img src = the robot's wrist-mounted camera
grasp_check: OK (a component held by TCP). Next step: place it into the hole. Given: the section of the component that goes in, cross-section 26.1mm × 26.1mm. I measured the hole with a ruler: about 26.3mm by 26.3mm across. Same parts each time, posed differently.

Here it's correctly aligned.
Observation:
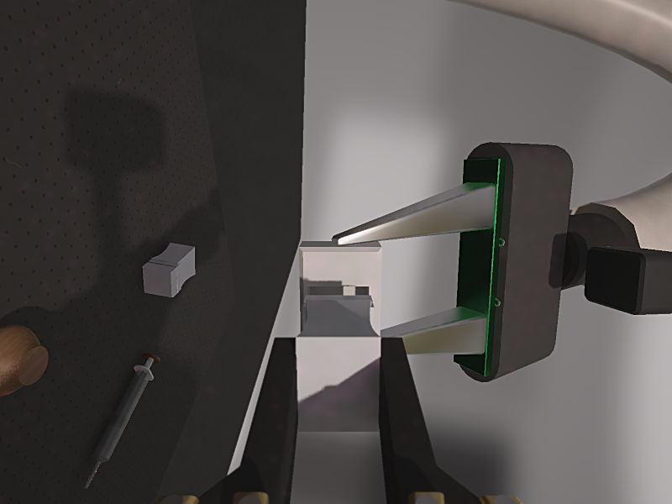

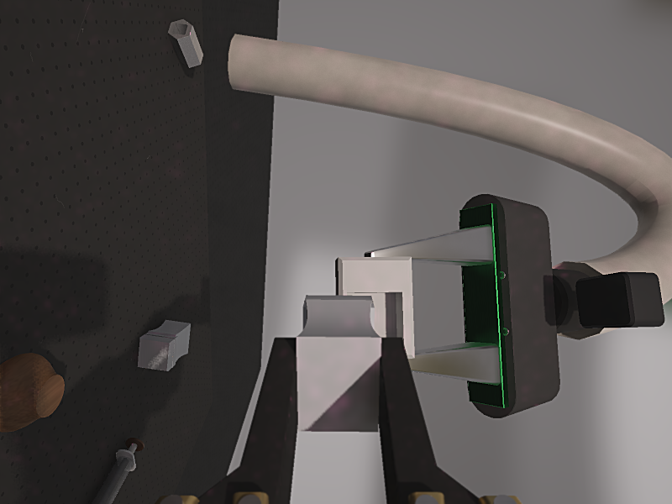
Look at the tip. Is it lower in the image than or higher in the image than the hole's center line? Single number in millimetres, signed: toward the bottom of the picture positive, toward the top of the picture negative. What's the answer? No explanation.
0.9
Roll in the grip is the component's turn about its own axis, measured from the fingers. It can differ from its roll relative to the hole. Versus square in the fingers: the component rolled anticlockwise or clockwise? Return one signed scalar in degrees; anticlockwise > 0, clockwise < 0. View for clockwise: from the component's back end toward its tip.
-1
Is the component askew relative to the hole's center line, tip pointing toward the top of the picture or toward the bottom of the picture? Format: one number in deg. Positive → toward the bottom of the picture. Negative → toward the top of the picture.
-18
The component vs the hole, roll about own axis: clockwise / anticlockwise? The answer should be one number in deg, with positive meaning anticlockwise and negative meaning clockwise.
-1
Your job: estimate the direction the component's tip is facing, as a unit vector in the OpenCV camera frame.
[0.00, -0.20, 0.98]
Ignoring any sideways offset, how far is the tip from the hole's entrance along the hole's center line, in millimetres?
Hard to tell from nearly end-on: about 12 to 33 mm. A look from the side would settle it.

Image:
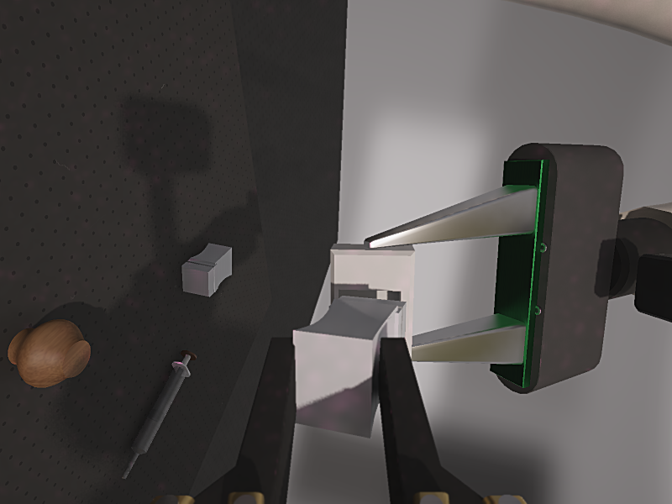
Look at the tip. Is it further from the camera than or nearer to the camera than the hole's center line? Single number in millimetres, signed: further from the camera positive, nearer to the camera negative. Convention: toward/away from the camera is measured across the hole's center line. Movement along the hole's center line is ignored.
0.1
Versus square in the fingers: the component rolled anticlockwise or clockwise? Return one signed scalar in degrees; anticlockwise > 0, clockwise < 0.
0
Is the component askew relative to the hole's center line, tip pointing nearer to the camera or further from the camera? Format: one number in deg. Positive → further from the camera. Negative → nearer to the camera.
1
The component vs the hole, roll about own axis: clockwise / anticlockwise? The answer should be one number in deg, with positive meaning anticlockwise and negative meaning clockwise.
0
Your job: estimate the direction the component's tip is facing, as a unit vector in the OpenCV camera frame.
[0.33, -0.17, 0.93]
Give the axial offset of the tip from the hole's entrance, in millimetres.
10.2

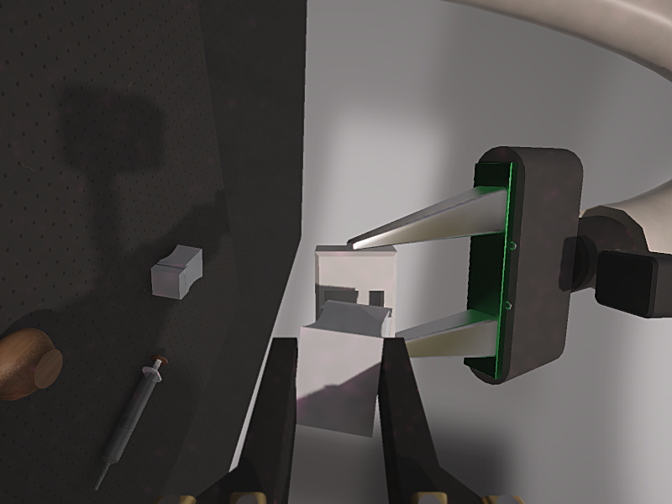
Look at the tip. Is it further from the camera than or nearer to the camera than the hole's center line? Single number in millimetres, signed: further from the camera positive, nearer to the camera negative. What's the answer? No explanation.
1.7
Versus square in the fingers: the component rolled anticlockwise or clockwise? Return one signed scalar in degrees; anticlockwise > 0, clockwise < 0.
-6
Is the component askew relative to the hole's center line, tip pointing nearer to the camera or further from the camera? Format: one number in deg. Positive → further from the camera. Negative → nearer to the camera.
7
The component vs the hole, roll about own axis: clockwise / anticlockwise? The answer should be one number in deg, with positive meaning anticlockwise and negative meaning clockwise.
-5
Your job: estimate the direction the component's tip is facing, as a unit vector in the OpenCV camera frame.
[0.16, -0.10, 0.98]
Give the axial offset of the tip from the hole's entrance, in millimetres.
13.2

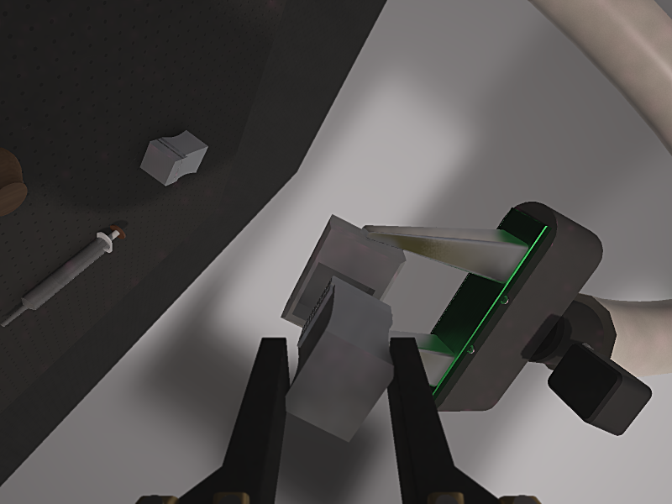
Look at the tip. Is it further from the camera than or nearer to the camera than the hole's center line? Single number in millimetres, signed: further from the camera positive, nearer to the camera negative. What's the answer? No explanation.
1.8
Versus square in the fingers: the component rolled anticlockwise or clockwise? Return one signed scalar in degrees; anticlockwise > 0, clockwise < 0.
-29
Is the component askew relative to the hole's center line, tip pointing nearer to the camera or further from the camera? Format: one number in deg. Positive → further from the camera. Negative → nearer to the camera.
-1
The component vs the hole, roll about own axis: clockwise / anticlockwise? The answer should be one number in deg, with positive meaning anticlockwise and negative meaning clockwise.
-2
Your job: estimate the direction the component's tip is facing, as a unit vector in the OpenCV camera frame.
[0.07, -0.30, 0.95]
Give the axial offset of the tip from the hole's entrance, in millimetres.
7.5

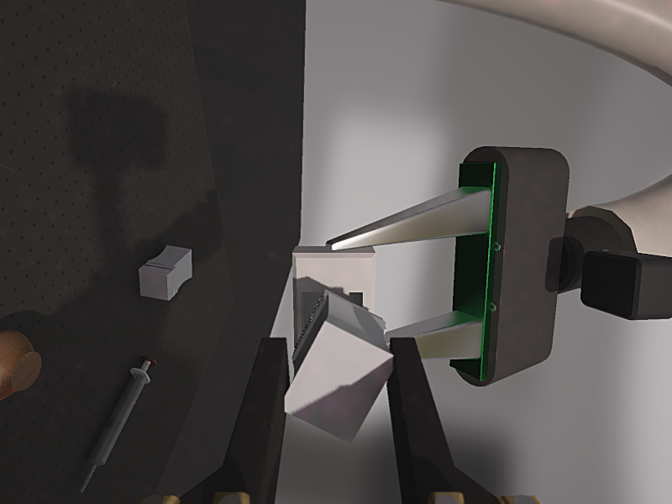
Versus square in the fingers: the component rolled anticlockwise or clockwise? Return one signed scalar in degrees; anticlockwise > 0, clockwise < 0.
-27
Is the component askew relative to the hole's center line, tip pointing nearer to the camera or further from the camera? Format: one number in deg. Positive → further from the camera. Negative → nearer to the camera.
3
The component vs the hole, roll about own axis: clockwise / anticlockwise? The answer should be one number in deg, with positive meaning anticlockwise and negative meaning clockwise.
-27
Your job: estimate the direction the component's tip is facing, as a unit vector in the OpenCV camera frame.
[0.01, -0.15, 0.99]
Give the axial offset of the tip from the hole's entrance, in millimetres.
10.1
